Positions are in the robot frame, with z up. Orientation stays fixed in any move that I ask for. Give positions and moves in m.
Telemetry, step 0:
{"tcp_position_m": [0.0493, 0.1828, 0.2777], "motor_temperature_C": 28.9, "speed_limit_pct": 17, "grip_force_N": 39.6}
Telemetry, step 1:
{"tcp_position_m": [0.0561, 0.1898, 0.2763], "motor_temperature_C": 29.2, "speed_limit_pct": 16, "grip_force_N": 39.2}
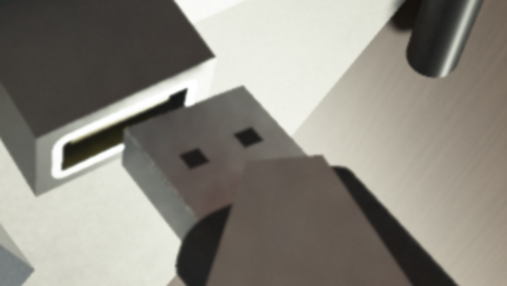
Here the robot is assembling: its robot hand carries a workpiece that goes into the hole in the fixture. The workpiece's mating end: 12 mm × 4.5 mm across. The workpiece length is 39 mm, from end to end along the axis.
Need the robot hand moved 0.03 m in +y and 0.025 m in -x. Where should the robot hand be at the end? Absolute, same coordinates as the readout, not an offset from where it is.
[0.0311, 0.2198, 0.2763]
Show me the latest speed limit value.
16%
